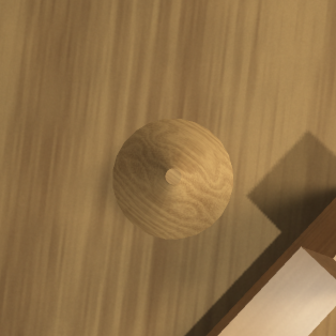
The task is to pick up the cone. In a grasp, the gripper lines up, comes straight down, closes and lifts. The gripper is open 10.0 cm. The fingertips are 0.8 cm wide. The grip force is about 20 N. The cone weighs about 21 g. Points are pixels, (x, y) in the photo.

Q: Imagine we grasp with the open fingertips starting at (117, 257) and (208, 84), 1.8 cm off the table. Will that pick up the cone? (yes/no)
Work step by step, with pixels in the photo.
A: Way in: clear.
The fingers overlap it by 1.0 cm from their tips.
They meet a corner or a slope.
That's too steep for friction to hold.
Answer: no
